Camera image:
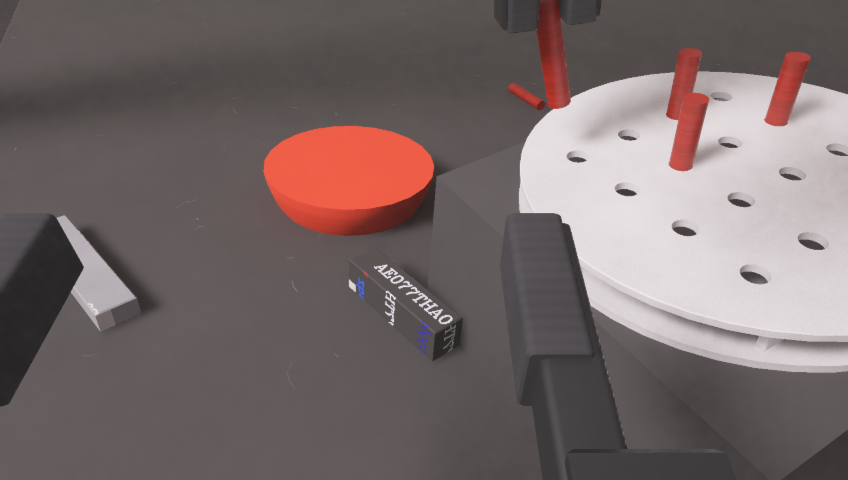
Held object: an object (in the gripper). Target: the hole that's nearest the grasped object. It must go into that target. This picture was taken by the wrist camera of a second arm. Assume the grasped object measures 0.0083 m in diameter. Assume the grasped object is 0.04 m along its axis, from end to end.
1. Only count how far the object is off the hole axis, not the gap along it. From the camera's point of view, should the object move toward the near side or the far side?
Toward the near side.
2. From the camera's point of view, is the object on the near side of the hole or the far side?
The far side.
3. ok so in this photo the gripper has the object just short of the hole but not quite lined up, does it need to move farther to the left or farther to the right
farther to the right
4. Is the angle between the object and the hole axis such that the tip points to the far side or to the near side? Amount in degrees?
5.3 degrees to the far side
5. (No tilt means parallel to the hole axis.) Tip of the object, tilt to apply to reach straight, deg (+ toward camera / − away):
5.3°
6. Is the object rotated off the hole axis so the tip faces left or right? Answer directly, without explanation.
Right
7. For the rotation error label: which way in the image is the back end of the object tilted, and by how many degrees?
Left, 10.3°
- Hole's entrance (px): (577, 156)
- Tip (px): (559, 102)
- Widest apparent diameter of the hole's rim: 23 px
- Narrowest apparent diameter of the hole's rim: 12 px
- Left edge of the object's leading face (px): (547, 103)
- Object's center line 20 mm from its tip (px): (552, 53)
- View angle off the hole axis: 57.2 degrees
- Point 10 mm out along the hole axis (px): (580, 133)
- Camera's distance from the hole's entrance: 24.3 cm
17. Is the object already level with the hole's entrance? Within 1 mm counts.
No
